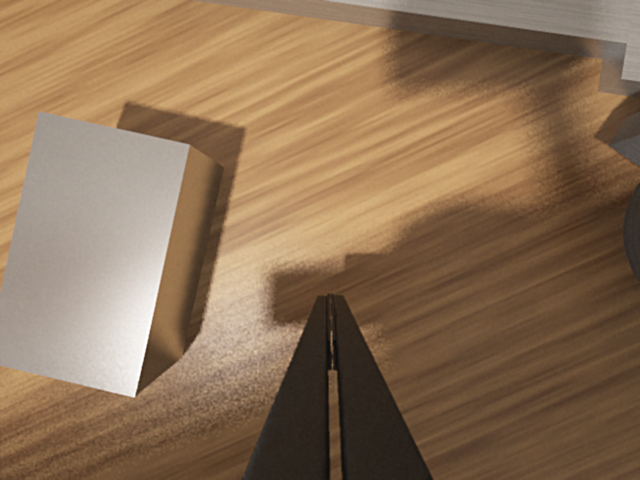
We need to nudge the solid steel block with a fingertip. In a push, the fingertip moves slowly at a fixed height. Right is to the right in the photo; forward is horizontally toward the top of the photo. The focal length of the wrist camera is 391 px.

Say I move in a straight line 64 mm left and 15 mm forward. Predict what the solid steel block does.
It slides along with almost no turn.

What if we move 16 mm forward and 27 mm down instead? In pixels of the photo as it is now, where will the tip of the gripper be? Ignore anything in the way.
(330, 254)

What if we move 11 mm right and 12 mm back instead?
(366, 344)

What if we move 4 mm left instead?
(319, 307)

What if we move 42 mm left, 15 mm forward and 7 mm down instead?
(208, 258)

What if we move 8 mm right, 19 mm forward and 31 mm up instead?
(366, 254)
